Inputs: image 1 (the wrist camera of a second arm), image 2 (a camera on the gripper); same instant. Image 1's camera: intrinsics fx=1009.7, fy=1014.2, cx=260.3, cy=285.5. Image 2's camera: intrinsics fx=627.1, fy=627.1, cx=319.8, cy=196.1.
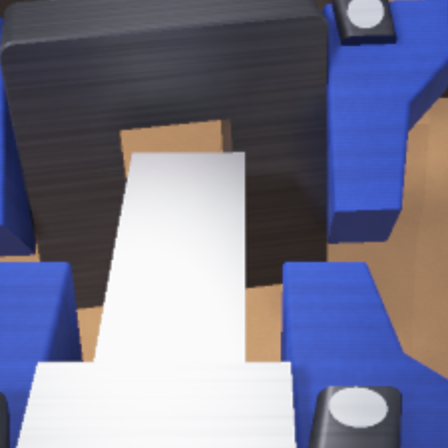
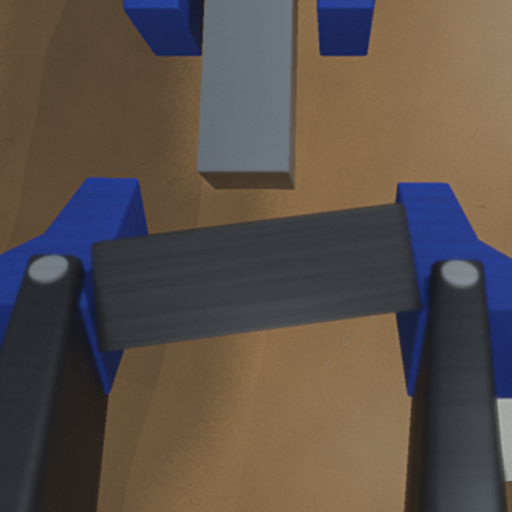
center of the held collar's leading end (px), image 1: (179, 174)
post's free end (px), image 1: (190, 200)
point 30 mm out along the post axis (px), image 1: (198, 94)
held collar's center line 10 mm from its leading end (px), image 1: (172, 139)
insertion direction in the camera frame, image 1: [0.01, 0.59, -0.81]
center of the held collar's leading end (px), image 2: (260, 239)
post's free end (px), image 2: (249, 180)
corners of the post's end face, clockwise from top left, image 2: (196, 171), (288, 171), (294, 189), (214, 189)
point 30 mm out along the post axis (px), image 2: (242, 379)
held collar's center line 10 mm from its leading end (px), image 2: (267, 304)
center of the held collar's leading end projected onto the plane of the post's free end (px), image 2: (262, 182)
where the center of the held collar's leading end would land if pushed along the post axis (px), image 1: (175, 210)
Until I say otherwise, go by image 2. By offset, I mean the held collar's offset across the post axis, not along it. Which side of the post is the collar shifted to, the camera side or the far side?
The far side, 1 mm.
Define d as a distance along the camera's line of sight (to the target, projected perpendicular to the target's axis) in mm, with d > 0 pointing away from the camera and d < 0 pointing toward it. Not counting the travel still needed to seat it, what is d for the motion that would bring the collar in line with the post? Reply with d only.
-1
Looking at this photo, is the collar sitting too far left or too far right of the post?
It's sitting too far right.
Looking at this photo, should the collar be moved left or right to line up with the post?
It should be moved left.
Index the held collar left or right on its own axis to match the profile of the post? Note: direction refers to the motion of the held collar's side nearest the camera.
left
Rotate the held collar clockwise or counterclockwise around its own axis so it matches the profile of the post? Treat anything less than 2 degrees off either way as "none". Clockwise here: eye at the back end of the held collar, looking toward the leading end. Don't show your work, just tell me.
counterclockwise
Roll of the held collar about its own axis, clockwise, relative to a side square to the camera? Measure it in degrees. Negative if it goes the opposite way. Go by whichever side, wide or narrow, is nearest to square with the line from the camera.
-3.5
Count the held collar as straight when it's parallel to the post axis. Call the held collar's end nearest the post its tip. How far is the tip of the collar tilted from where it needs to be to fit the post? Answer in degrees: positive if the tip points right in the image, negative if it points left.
-8.1°
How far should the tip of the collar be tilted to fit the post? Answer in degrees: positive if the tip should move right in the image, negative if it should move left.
+8.1°
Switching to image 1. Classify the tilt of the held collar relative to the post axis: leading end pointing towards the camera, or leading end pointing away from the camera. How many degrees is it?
1.4 degrees towards
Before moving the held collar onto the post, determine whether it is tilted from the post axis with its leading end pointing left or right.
right
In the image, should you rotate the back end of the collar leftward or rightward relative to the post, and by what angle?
Rightward, 8.0°
